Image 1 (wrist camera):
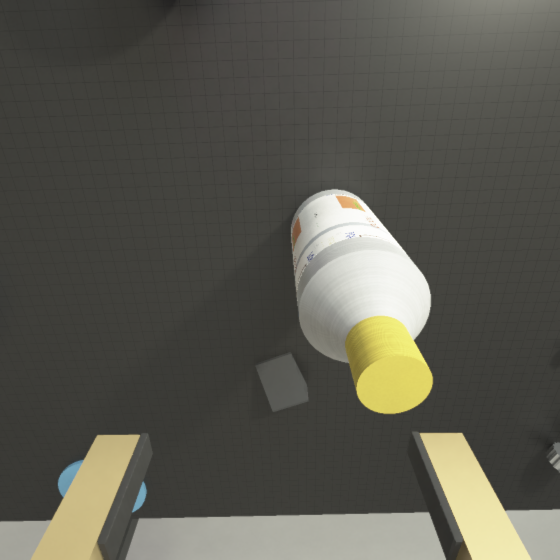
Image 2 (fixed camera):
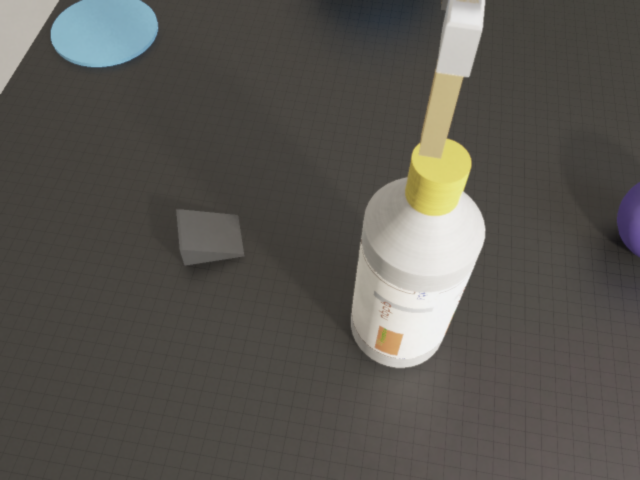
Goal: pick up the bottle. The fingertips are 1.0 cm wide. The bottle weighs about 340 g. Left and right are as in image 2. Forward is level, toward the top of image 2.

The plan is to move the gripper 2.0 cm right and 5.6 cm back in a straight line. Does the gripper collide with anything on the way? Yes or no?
No
